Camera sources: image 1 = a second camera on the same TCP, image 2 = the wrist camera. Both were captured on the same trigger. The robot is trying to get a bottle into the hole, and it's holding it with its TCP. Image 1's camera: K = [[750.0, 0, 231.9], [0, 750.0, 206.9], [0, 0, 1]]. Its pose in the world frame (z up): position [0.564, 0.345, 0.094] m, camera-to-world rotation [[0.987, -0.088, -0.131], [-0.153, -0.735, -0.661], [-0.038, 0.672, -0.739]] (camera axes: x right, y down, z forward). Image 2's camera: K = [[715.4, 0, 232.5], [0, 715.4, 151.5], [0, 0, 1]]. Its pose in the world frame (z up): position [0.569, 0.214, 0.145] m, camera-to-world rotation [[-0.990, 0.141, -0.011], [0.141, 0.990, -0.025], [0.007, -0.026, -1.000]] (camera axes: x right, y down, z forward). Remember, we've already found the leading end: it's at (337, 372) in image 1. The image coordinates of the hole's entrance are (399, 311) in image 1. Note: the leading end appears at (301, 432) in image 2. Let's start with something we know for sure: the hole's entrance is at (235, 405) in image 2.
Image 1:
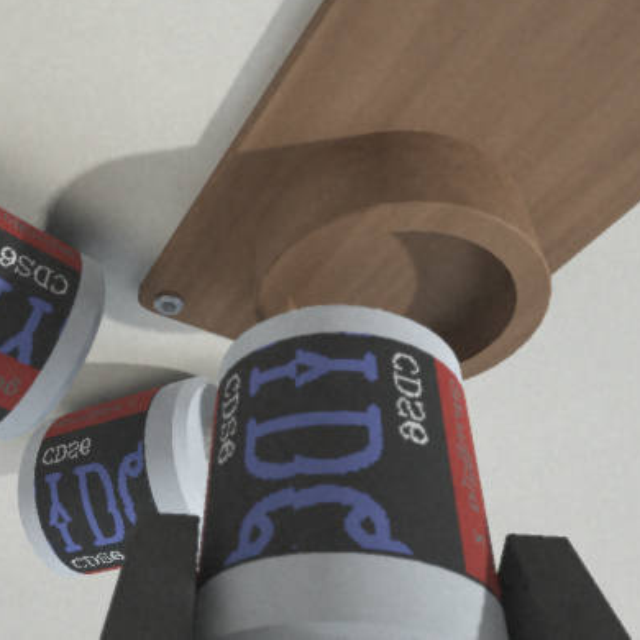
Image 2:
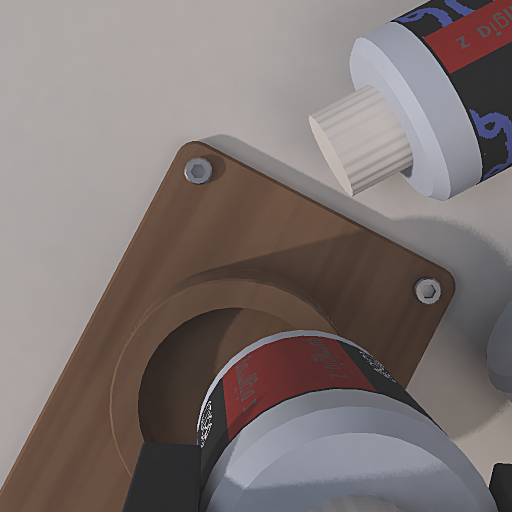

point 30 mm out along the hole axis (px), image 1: (431, 503)
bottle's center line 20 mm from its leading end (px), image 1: (341, 510)
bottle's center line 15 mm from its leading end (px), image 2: (316, 472)
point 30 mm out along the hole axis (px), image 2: (238, 480)
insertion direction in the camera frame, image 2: [-0.01, 0.03, 1.00]
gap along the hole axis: 11 mm
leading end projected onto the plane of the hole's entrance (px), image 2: (294, 408)
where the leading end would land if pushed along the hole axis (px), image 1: (332, 308)
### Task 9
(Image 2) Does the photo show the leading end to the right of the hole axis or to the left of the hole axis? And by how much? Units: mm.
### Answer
right, 10 mm
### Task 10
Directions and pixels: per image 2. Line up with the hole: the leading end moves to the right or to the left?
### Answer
left
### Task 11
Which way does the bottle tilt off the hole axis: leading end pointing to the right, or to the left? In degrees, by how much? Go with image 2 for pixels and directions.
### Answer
left, 2°
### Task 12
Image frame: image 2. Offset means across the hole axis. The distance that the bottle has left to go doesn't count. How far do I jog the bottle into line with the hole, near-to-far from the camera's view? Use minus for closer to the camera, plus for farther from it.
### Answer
-2 mm
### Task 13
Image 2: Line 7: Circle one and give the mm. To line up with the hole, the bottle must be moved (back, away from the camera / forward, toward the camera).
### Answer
Forward, toward the camera, 2 mm
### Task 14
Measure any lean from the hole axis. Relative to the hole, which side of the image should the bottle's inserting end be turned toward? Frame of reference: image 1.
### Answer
Left
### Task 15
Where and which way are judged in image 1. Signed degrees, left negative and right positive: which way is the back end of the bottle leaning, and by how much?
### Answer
-2°
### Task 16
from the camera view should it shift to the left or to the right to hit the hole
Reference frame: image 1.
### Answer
to the right
